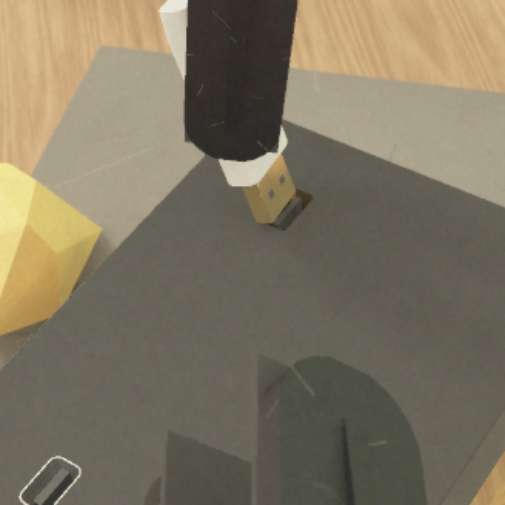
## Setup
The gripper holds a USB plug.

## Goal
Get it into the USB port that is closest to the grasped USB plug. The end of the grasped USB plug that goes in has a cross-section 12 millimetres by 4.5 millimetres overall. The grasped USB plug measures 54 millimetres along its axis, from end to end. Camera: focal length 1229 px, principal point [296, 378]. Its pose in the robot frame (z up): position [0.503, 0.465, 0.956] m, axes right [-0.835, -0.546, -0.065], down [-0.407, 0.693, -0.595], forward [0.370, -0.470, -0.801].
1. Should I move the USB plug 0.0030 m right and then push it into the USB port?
No. Tilt the USB plug's top 14° right and 13° to the near side, pivoting on its tip. Twist it 8° clockwise, as seen from its top. Then make that move, and slide it straight in.

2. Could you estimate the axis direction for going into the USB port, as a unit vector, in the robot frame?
[0.00, 0.00, -1.00]

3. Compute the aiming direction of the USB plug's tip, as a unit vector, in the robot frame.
[-0.32, 0.03, -0.95]

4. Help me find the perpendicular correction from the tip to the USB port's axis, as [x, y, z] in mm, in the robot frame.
[-2.4, -1.8, 0.0]

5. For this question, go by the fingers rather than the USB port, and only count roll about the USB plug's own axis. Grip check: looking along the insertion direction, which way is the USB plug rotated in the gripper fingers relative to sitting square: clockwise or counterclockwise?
Clockwise

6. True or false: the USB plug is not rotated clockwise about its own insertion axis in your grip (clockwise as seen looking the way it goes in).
False

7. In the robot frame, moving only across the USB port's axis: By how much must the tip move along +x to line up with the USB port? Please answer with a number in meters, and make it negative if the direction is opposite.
-0.0024

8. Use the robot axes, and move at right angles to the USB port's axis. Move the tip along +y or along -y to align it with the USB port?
-y
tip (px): [276, 207]
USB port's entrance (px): [290, 209]
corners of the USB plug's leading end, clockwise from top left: [280, 190], [296, 191], [273, 224], [256, 223]
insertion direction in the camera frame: [0.07, 0.59, 0.80]
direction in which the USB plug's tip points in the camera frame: [0.31, 0.71, 0.63]
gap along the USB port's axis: 0.0011 m
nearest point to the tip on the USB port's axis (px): [289, 206]
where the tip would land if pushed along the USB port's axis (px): [277, 210]
